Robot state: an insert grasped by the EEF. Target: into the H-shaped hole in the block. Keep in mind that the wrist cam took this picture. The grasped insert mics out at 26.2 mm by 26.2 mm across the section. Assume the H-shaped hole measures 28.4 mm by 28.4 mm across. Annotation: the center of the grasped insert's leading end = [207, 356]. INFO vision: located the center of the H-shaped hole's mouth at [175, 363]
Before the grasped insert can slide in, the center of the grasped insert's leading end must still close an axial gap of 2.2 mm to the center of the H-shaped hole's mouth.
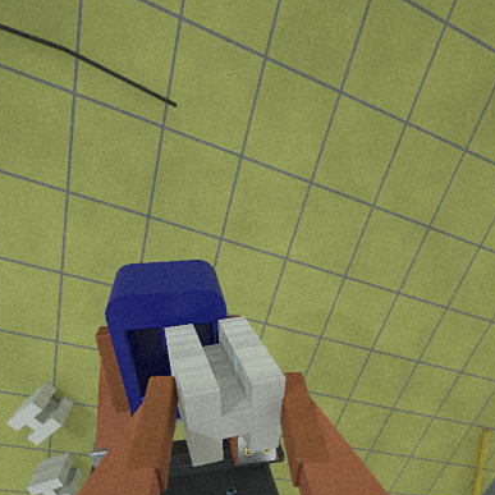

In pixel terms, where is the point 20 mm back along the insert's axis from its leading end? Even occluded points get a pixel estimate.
[222, 391]
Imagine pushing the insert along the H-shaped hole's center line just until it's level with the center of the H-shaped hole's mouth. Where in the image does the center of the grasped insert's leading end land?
[207, 352]
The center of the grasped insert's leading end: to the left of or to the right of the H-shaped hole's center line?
right
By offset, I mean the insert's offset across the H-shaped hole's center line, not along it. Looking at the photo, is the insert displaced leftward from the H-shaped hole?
No
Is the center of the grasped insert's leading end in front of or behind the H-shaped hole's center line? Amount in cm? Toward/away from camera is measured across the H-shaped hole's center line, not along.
0.33 cm in front
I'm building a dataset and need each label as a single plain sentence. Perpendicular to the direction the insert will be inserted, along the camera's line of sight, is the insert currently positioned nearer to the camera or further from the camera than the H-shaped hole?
It is positioned nearer to the camera.
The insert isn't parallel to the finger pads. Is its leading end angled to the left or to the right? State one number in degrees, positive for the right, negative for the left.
-14
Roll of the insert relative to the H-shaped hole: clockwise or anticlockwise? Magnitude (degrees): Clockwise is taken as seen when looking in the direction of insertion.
0 degrees
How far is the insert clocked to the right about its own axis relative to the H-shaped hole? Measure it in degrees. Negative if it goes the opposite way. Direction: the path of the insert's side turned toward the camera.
0
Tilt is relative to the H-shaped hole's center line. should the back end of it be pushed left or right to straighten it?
left
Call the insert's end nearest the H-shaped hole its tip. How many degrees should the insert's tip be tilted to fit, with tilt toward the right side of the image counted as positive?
7°
